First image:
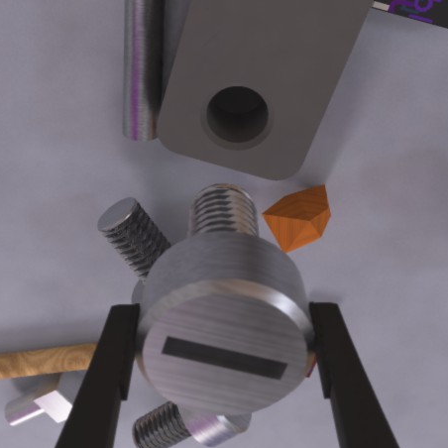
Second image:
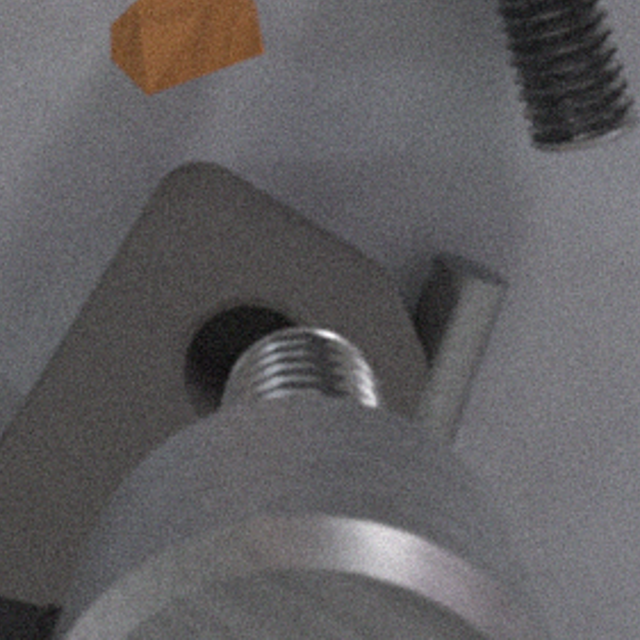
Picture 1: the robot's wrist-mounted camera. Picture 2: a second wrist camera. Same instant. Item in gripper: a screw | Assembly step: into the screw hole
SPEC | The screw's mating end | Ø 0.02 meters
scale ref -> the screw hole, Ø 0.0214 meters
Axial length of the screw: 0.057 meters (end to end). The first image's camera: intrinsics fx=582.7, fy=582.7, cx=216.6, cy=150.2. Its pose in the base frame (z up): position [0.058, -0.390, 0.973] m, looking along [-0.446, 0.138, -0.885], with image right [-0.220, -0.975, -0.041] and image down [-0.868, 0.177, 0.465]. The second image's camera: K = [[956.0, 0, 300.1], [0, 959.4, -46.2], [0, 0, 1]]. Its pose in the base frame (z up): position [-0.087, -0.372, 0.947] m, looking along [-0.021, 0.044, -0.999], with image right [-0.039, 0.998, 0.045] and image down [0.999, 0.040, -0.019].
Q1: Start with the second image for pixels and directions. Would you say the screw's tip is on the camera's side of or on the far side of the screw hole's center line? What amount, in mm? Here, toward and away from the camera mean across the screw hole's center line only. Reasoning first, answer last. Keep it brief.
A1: The second image: tip at [303, 404], screw hole at [248, 377]
The first image: tip at [223, 211], screw hole at [237, 117]
Let g be the gap along the axis, d the offset away from the second image's camera, and s the offset to the right in the second image
s ≈ 7.3 mm
In the second image it looks 3.1 mm out along the axis: 0.39 g + 0.92 d - 0.05 s = 3.1
In the first image it looks 27.7 mm out along the axis: 0.41 g - 0.87 d + 0.27 s = 27.7
Solving: g = 37.2 mm, d = -12.0 mm
Answer: camera's side, 12.0 mm

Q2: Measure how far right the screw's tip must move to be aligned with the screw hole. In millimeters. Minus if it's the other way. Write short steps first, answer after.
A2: Tip at [303, 404], screw hole at [248, 377]
Gap along the axis ≈ 37.2 mm
Pushed straight in, it lands at [292, 300]
Its miss has a component of 45.9 px right
Scale that way ≈ 6.26 px/mm
Offset = 45.9 / 6.26 = 7.3 mm
Answer: -7.3

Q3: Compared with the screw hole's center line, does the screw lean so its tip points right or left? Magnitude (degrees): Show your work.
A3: Tip at [303, 404]
30 mm back along its center line: [304, 561]
If it were straight, that would be at [318, 555]
The difference has a component of 15.1 px left
At about 11.1 px/mm, that's 15.1 / 11.1 = 1.4 mm
Its tail end leans asin(1.4 / 30) = 3° that way, so its tip points right
Answer: right, 3°
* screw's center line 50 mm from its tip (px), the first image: [224, 333]
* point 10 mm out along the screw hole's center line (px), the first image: [236, 130]
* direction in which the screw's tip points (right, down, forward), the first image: [0.00, -0.44, 0.90]
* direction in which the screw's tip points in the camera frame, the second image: [0.00, 0.00, 1.00]
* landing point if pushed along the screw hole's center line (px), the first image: [226, 152]
